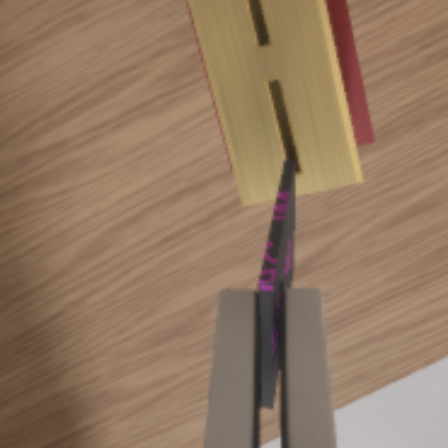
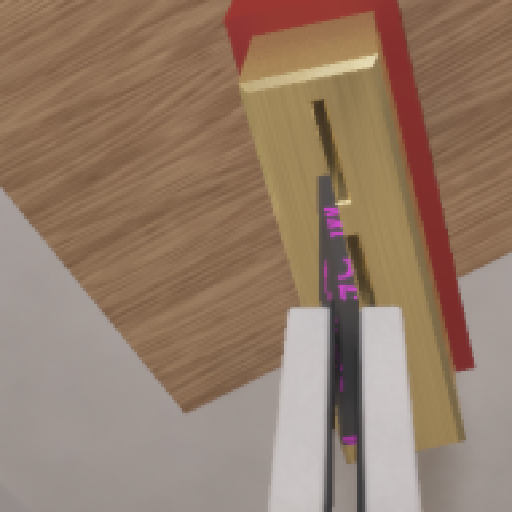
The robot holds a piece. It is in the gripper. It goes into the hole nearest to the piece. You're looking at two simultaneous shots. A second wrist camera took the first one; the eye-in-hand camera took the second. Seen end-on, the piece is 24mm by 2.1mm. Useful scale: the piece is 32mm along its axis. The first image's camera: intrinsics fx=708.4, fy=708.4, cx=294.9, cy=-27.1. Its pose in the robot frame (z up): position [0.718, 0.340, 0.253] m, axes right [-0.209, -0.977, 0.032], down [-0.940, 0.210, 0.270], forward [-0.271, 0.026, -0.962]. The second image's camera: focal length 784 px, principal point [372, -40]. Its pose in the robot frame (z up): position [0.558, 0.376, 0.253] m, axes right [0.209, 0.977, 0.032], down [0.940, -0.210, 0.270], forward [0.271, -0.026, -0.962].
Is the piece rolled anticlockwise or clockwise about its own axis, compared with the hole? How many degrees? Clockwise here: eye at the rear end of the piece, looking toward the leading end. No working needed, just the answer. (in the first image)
clockwise, 13 degrees
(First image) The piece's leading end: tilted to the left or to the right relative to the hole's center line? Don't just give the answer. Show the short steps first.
Leading end at [289, 214]
30 mm back along its center line: [268, 336]
If it were straight, that would be at [294, 333]
The difference has a component of 26.5 px to the left
At about 6.61 px/mm, that's 26.5 / 6.61 = 4.0 mm
Its rear end leans asin(4.0 / 30) = 8° that way, so its leading end points to the right
So: right
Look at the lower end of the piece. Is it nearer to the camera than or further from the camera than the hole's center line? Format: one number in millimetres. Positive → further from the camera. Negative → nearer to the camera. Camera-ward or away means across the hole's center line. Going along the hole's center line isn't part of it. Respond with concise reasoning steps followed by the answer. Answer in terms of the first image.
The first image: leading end at [289, 214], hole at [284, 128]
The second image: leading end at [324, 236], hole at [330, 153]
Let g be the gap along the axis, d the offset away from the first image's camera, and s the offset to the right in the first image
s ≈ 0.4 mm
In the first image it looks 16.1 mm out along the axis: 0.47 g + 0.88 d = 16.1
In the second image it looks 14.1 mm out along the axis: 0.49 g - 0.87 d + 0.07 s = 14.1
Solving: g = 31.4 mm, d = 1.5 mm
So: 1.5
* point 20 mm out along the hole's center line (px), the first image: [286, 175]
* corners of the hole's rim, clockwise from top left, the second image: [310, 103], [323, 100], [349, 201], [337, 203]
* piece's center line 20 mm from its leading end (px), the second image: [338, 314]
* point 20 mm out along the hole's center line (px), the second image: [328, 207]
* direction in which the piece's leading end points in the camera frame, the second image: [-0.16, -0.24, 0.96]
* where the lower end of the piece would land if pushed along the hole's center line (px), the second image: [328, 146]
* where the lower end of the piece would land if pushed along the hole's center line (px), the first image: [286, 134]
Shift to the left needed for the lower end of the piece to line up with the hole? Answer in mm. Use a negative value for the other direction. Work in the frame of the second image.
-0.5
